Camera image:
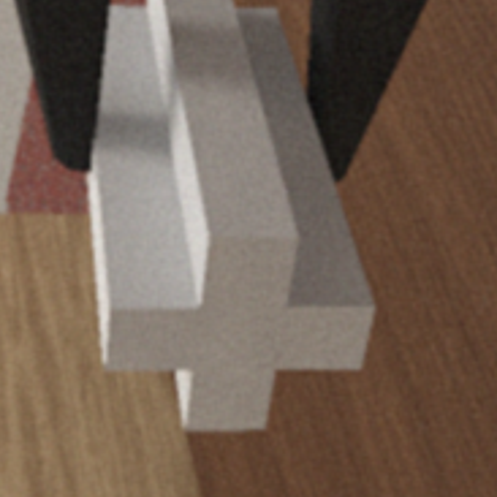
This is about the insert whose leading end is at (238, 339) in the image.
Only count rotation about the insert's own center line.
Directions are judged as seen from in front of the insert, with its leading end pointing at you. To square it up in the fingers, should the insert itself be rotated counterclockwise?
No
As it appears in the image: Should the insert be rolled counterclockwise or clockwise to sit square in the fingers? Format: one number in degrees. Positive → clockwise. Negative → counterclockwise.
7.4
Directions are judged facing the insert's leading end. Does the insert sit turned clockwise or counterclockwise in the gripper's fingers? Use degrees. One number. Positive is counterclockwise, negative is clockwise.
7.4
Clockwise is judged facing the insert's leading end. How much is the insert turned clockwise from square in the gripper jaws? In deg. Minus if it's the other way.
-7.4
